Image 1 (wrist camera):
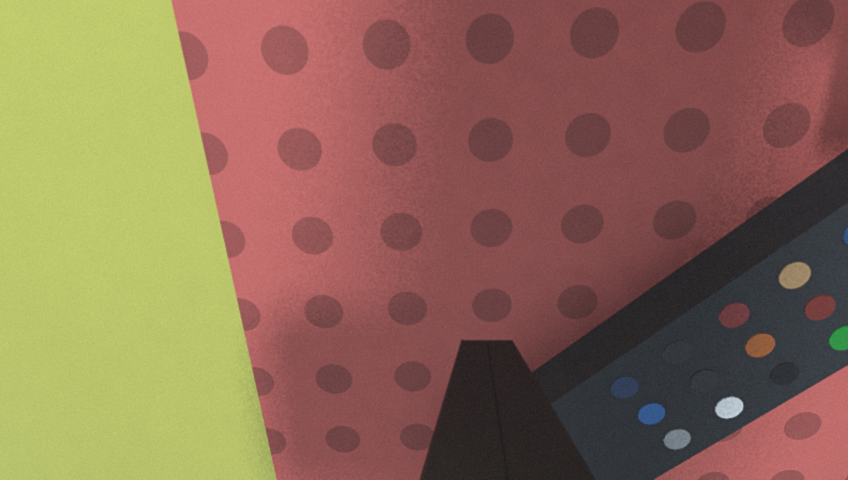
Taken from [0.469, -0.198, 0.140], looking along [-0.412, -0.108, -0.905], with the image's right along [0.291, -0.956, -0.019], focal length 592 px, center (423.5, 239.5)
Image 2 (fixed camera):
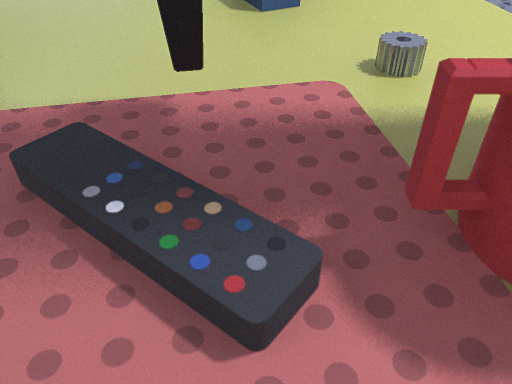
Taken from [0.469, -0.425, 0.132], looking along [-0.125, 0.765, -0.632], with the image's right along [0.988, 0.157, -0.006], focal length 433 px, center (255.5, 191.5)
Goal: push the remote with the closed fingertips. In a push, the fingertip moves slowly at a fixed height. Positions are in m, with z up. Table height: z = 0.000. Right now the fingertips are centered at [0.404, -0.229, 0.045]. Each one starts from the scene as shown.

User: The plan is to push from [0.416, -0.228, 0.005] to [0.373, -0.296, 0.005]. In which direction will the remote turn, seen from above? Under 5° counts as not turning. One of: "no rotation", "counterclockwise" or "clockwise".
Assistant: counterclockwise

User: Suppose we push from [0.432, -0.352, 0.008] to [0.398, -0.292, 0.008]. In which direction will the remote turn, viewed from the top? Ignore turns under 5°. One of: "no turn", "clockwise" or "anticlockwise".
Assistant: anticlockwise

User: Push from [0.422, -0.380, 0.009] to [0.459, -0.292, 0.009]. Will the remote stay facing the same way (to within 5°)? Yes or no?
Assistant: No

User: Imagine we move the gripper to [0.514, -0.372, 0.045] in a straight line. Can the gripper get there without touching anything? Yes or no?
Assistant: Yes

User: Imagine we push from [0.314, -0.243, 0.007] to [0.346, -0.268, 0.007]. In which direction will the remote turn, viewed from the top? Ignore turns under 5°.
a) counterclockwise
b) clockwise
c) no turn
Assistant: c

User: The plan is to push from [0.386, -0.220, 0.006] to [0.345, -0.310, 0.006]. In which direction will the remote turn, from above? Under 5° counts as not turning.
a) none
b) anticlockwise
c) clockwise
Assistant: b

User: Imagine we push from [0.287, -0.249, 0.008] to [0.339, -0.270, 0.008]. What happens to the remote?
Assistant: It slides along with almost no turn.

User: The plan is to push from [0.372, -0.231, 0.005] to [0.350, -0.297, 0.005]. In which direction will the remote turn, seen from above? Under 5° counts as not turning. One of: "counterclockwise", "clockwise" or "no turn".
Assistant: counterclockwise

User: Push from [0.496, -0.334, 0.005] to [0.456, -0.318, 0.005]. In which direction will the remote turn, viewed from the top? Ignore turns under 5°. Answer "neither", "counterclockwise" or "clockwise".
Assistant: neither

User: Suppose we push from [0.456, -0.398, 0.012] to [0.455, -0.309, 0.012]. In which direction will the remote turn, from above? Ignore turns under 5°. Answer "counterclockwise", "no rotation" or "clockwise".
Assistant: counterclockwise
